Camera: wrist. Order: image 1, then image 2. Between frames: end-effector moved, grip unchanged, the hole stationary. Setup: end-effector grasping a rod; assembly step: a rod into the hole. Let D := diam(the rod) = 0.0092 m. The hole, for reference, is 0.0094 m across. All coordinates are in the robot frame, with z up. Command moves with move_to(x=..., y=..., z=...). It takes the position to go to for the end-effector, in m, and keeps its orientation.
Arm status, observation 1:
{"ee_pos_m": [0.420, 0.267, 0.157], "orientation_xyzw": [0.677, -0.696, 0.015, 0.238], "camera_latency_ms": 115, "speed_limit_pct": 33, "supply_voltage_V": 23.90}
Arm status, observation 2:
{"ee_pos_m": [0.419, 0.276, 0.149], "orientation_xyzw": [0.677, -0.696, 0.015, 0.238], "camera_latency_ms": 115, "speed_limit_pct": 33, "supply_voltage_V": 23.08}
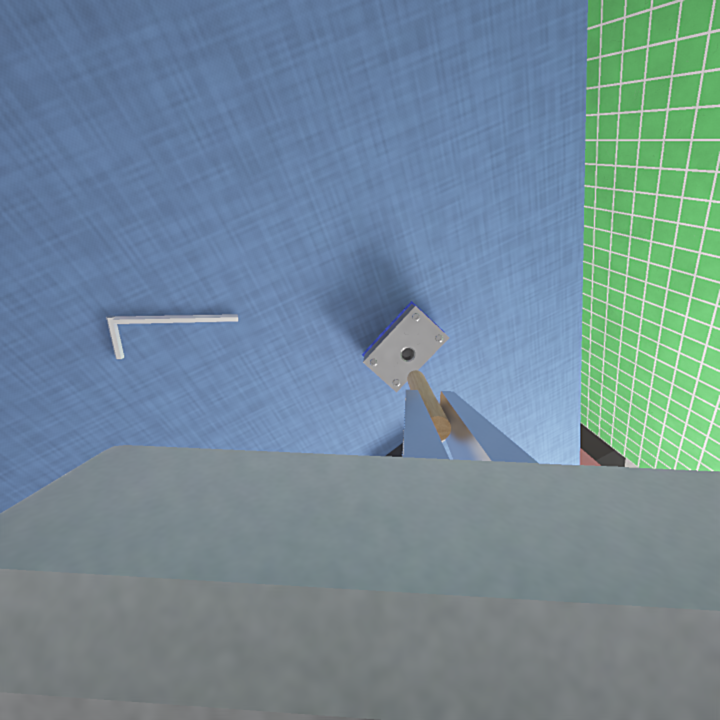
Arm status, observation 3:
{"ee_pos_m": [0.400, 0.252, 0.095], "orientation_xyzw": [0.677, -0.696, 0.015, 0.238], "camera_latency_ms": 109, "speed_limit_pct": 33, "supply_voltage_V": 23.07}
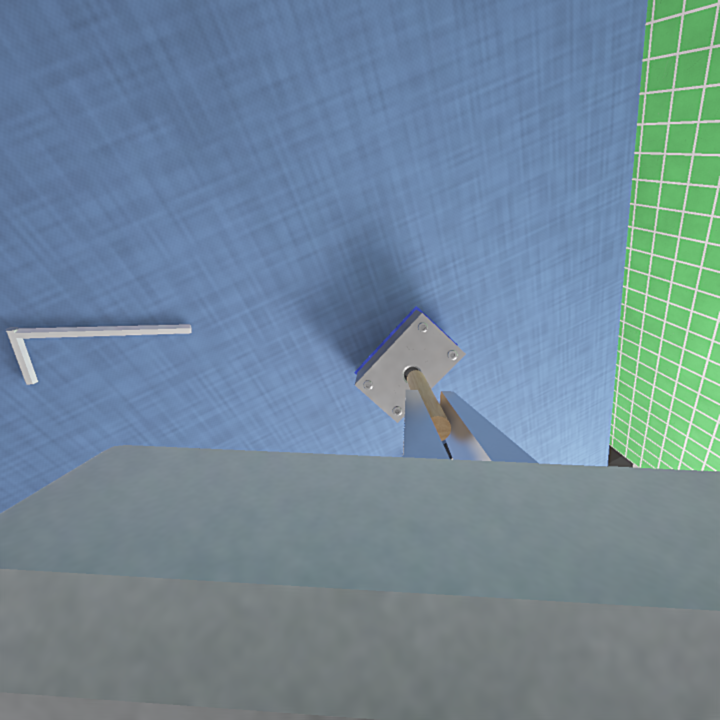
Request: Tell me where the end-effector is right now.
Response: [0.400, 0.252, 0.095]
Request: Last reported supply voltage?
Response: 23.07 V
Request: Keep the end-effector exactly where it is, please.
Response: move_to(x=0.400, y=0.252, z=0.095)
